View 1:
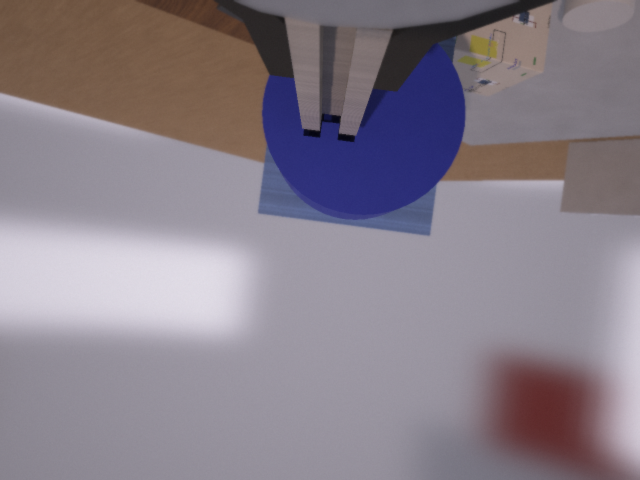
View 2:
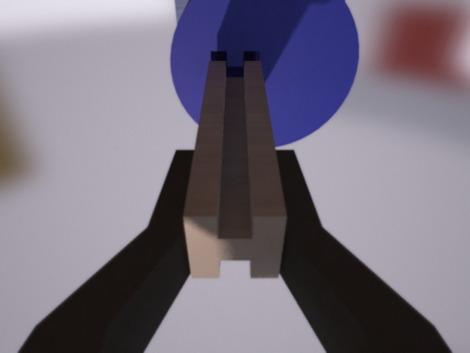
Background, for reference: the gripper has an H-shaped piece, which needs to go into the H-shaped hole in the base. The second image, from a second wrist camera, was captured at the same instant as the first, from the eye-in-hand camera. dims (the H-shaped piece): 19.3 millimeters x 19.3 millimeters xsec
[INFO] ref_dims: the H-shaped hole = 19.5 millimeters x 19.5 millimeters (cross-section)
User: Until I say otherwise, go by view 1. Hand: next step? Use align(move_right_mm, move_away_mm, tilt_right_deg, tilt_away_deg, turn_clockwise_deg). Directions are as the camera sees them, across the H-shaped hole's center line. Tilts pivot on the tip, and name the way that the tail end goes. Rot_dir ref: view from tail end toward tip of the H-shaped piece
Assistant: align(0.0, 0.0, 0, 0, 0)
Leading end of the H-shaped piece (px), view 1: (332, 105)
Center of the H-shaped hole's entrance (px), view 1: (332, 113)
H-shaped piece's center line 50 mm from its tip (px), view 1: (338, 44)
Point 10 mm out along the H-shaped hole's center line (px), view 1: (332, 105)
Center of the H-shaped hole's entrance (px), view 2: (235, 75)
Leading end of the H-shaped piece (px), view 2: (235, 85)
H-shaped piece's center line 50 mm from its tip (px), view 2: (235, 160)
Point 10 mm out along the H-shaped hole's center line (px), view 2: (235, 84)
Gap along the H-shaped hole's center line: 10.5 mm
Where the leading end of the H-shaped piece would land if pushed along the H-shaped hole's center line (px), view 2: (235, 75)
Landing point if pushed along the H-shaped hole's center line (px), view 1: (332, 113)
